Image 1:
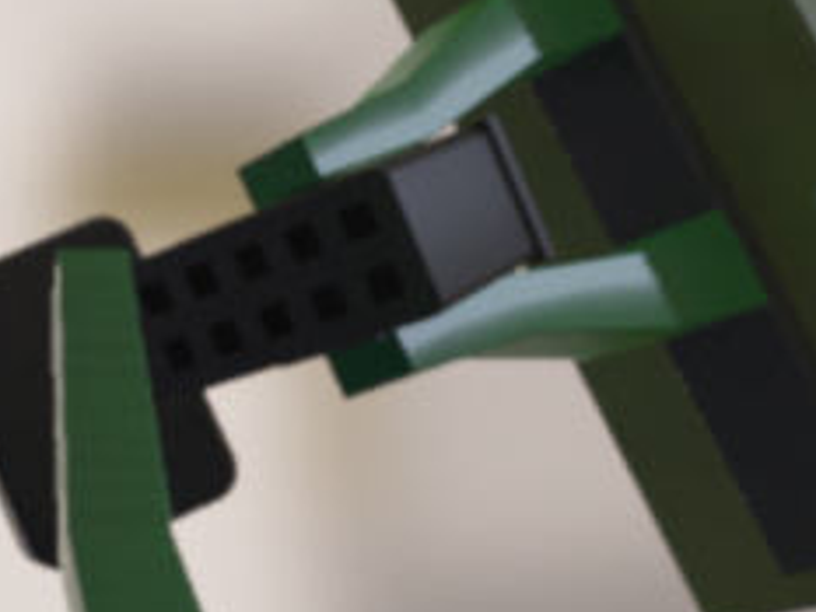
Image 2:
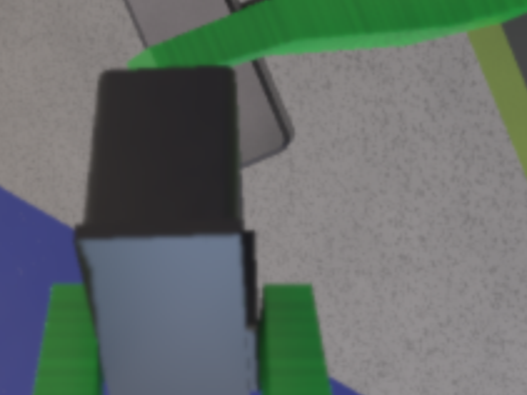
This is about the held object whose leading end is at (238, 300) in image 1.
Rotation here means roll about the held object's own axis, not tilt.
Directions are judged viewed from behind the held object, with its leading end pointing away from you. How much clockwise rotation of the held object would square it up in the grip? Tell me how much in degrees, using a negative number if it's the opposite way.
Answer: +4.4
